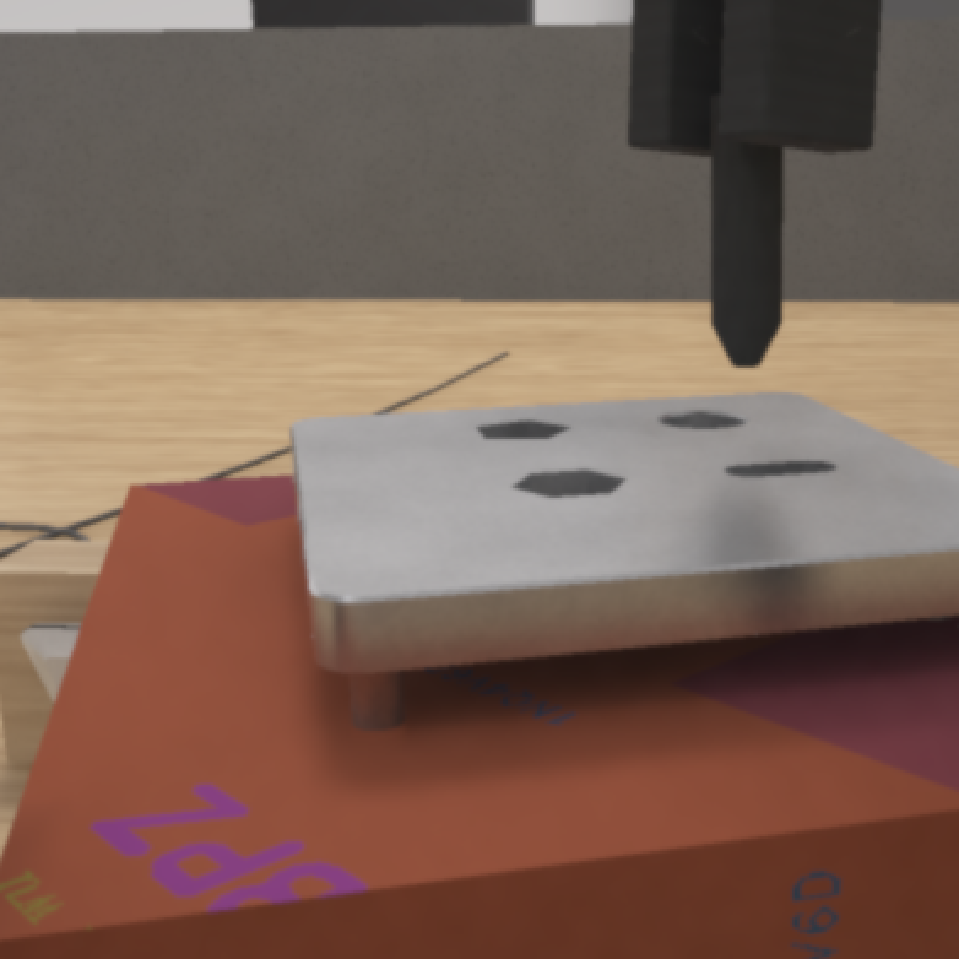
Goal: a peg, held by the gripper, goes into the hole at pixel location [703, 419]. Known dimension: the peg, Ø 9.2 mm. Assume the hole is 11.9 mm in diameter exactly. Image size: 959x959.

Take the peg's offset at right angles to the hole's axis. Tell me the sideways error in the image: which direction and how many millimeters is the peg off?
Right, 5.7 mm
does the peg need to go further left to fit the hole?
yes
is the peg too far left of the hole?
no
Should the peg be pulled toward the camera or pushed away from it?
pushed
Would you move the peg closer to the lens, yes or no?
No
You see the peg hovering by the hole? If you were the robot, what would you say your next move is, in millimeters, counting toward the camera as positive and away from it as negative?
-9.9 mm
